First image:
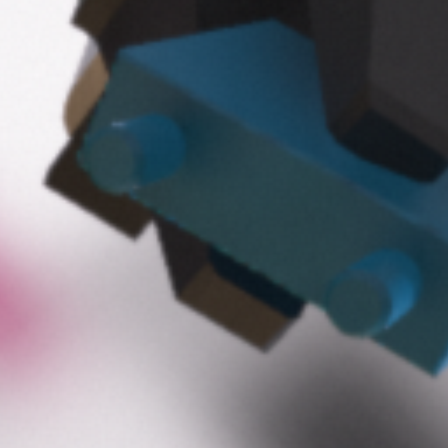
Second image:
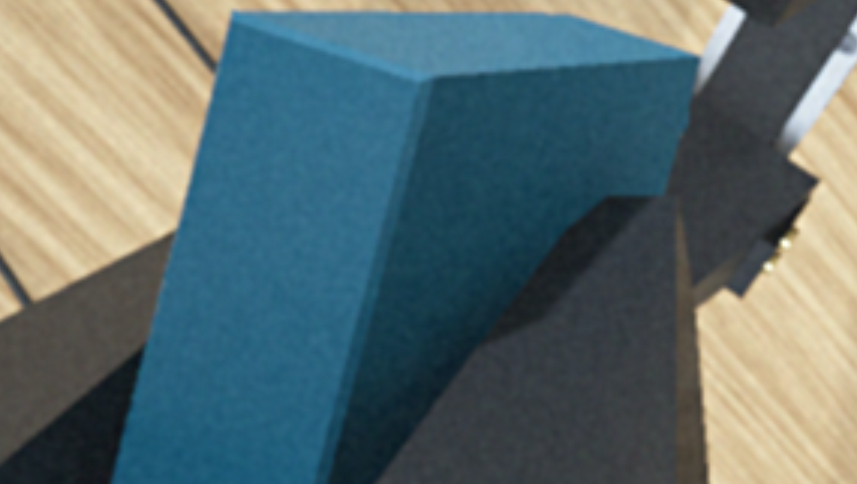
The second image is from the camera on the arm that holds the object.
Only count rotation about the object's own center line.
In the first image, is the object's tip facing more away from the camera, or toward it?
toward
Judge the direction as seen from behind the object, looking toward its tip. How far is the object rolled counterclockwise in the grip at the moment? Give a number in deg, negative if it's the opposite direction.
-17
